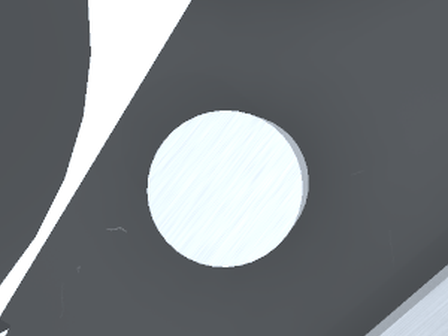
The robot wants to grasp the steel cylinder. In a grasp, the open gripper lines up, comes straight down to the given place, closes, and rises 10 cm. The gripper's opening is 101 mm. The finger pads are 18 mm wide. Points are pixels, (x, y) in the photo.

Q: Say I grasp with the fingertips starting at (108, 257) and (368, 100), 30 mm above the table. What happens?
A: It's held firmly, and lifts cleanly.
